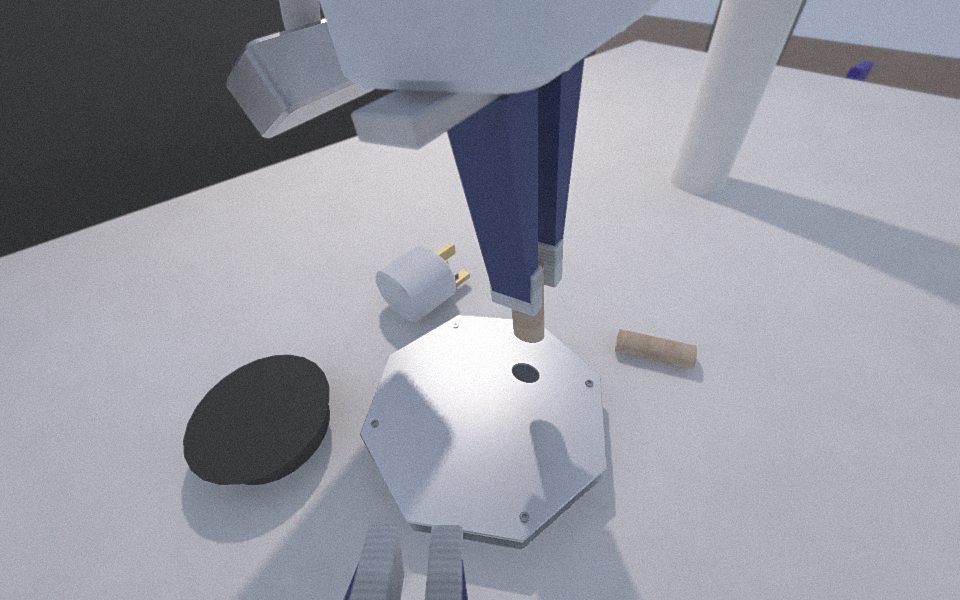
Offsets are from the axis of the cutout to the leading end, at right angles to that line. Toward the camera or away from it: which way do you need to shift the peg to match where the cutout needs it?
Away
